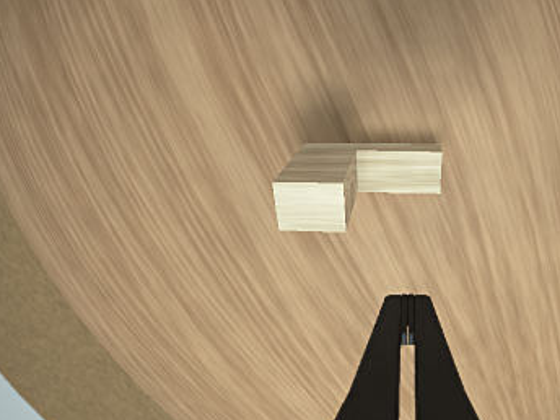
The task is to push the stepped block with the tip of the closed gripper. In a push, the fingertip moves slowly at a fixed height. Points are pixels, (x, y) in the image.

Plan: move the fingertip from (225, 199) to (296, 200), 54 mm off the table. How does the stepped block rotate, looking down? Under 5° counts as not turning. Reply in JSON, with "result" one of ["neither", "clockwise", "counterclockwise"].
{"result": "neither"}
